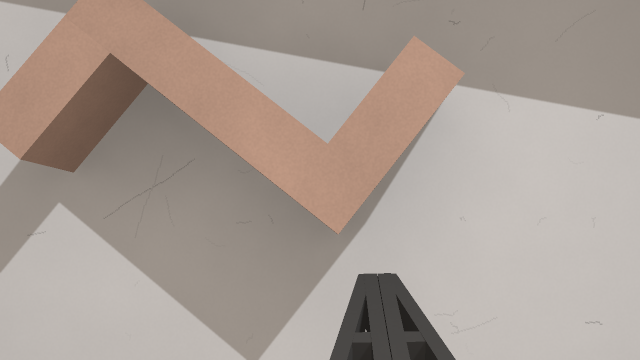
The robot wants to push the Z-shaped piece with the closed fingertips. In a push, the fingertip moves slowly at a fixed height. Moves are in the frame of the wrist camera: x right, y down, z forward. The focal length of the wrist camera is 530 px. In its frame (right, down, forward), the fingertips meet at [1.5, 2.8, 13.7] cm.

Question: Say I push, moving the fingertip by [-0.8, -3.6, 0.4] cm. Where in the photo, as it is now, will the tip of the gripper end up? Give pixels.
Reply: [346, 148]

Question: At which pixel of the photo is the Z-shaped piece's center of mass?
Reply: [228, 110]

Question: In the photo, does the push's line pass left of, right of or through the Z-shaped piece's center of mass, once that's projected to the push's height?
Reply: Right of it

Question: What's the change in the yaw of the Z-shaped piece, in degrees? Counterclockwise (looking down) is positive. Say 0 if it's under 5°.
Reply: 12
